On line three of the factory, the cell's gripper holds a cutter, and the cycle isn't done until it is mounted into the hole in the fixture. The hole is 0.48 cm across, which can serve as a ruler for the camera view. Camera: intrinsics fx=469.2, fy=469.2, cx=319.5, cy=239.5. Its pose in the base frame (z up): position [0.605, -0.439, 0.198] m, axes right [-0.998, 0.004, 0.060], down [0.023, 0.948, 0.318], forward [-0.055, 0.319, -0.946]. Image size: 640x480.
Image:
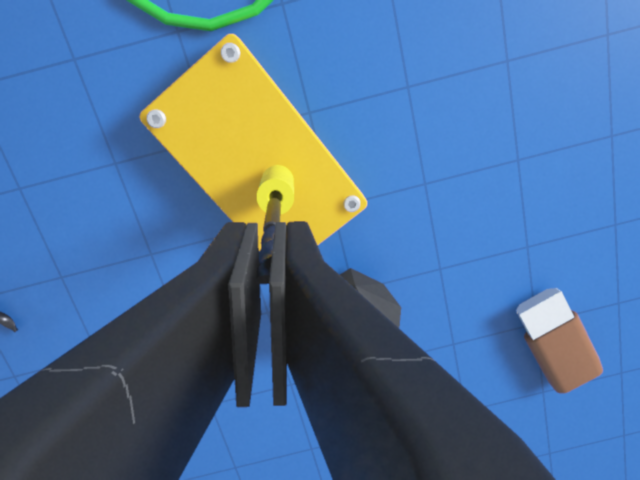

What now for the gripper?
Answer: It's lined up and straight, so slide it straight in.

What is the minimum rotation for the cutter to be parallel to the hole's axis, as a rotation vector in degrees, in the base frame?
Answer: [0, 0, 0]

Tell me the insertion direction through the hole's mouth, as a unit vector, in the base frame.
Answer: [0.00, 0.00, -1.00]
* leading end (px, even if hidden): (274, 204)
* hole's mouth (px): (275, 197)
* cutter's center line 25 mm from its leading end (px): (271, 227)
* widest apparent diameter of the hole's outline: 14 px
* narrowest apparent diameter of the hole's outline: 14 px
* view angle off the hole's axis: 13 deg
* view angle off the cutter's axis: 14 deg

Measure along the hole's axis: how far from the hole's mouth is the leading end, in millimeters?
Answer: Hard to tell from nearly end-on: about 8 to 25 mm. A look from the side would settle it.
